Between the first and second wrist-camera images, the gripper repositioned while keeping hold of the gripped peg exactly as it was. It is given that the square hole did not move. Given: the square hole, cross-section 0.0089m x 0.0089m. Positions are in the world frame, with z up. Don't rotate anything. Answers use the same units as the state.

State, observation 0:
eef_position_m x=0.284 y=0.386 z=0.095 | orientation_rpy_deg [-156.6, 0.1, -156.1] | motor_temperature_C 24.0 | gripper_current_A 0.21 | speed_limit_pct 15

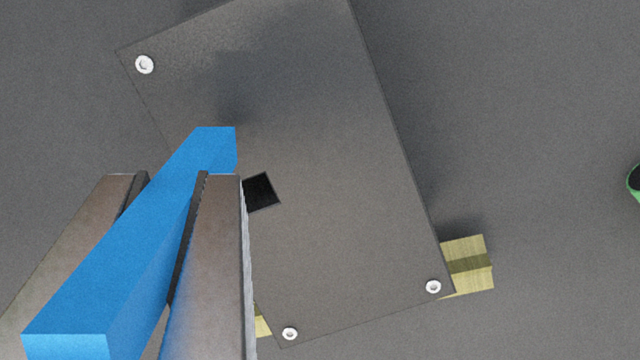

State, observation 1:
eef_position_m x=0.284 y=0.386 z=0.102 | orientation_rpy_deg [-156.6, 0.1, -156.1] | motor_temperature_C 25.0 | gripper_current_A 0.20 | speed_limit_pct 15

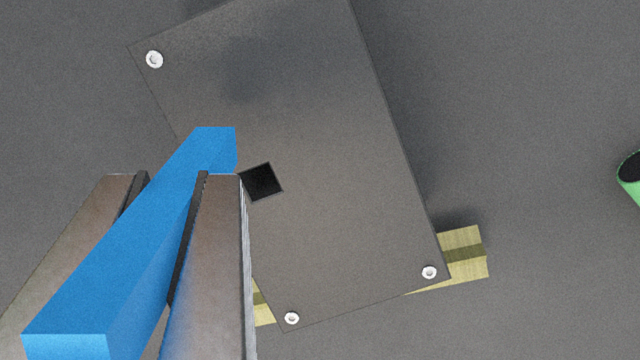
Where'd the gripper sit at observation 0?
x=0.284 y=0.386 z=0.095

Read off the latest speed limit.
15%

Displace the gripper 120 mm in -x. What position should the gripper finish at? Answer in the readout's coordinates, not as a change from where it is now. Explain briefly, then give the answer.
Now at x=0.284 y=0.386 z=0.102
Move by x=-0.120 y=0.000 z=0.000
x: 0.284 - 0.120 = 0.164
y: 0.386 + 0.000 = 0.386
z: 0.102 + 0.000 = 0.102
Final answer: x=0.164 y=0.386 z=0.102
